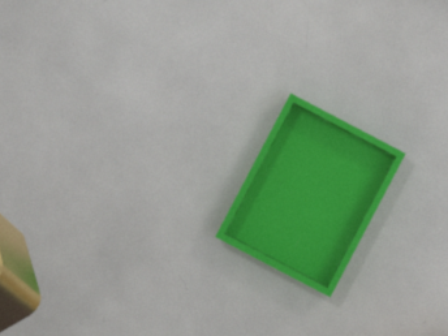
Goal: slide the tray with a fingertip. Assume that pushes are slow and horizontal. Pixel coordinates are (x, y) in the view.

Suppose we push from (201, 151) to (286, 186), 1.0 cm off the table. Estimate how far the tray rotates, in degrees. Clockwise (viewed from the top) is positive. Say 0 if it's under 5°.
0
